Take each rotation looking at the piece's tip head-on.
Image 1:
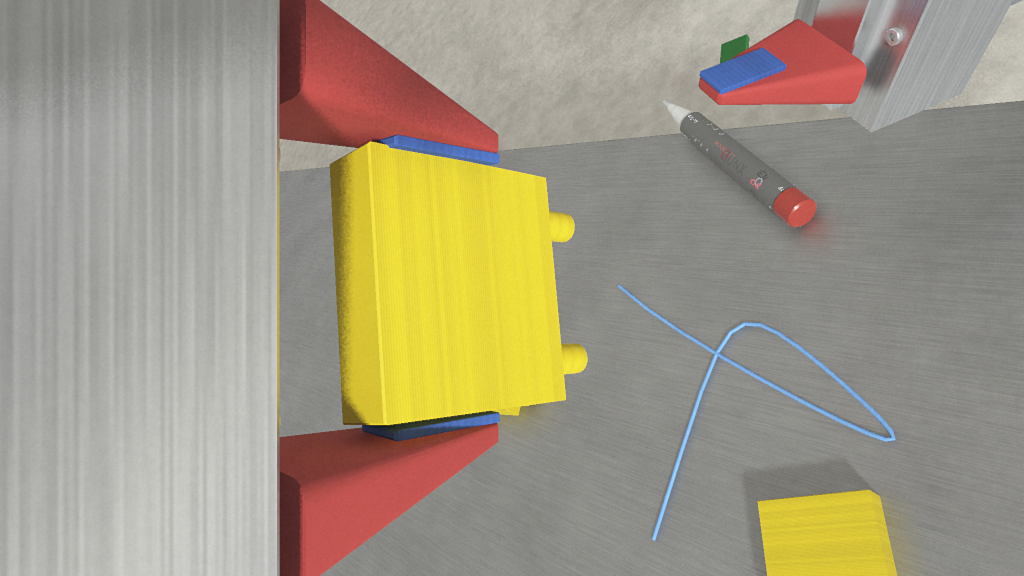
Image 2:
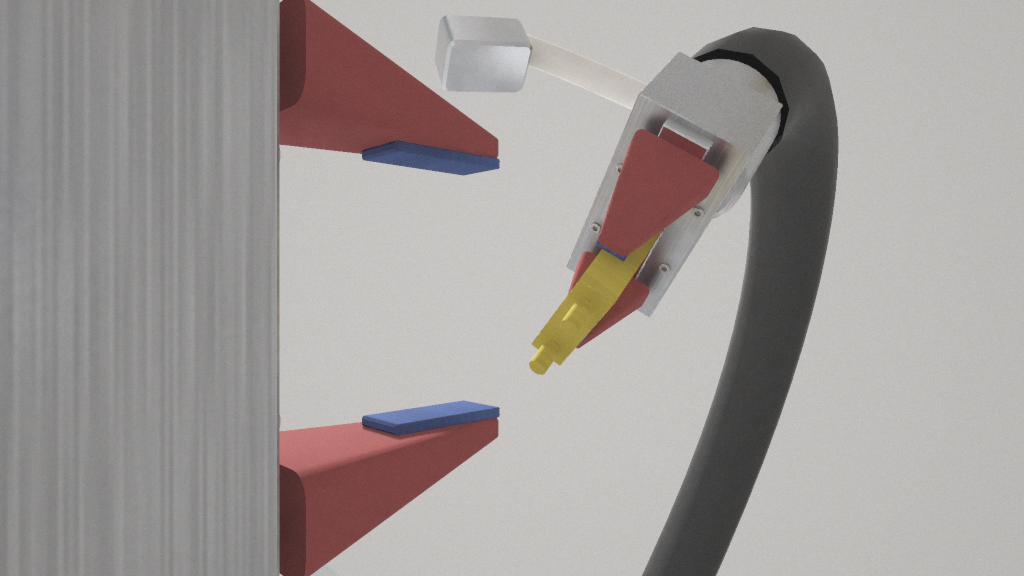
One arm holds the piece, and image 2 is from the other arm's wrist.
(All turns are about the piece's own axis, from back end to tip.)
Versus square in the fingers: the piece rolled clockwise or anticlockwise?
Clockwise

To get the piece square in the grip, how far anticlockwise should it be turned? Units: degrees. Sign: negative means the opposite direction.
8
